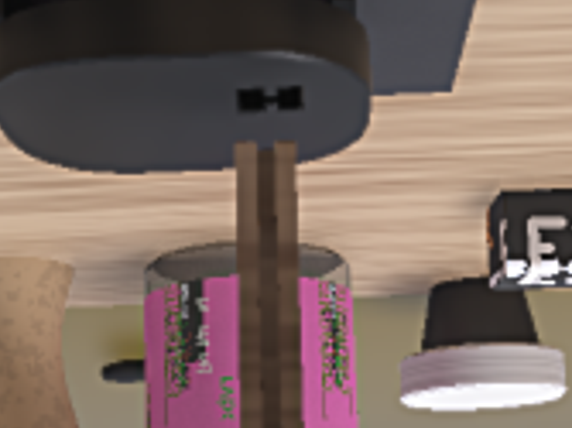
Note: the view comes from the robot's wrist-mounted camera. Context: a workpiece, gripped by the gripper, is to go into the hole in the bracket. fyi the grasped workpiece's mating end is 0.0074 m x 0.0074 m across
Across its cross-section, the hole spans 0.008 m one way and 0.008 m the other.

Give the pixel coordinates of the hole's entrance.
(270, 100)
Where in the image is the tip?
(265, 152)
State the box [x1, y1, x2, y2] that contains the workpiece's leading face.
[235, 139, 295, 164]
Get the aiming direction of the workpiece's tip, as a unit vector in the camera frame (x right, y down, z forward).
[-0.03, -0.97, 0.25]
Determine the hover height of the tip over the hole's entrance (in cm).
0.68
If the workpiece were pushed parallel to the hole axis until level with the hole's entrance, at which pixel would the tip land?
(263, 100)
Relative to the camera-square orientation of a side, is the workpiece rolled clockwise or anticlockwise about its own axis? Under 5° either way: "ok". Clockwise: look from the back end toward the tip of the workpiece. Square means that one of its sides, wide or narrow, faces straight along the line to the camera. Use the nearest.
ok
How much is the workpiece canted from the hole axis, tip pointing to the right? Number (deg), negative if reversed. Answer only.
1
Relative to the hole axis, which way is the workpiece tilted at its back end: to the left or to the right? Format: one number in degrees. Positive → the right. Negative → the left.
-1
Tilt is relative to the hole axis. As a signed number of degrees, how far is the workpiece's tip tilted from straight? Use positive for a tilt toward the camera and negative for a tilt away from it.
-5°
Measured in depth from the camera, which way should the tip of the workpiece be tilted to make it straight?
Toward the camera
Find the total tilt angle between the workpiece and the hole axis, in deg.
5
